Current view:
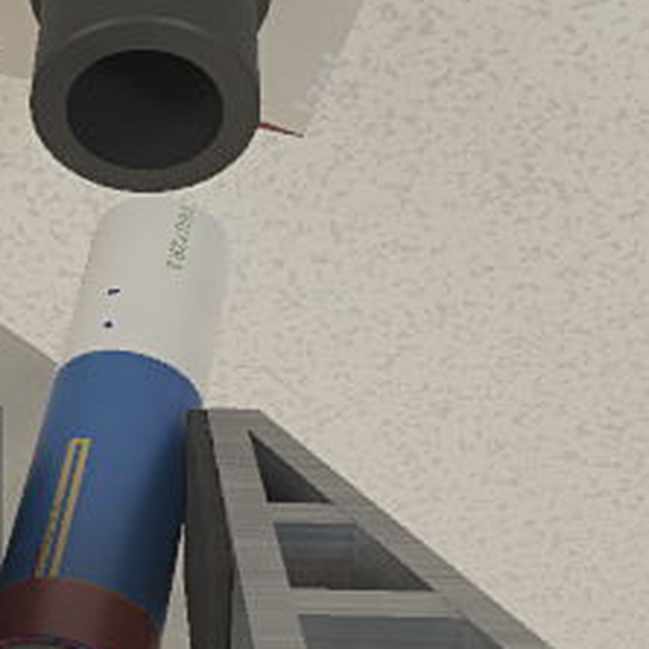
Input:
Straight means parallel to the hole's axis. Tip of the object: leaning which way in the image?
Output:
Right
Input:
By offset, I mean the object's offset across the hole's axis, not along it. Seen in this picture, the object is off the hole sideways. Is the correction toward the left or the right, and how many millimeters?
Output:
Toward the left, 2.5 mm
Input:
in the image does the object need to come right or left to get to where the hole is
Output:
left
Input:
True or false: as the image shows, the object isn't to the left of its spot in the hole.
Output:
True
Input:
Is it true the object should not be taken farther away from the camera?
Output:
Yes
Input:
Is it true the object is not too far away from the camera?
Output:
No
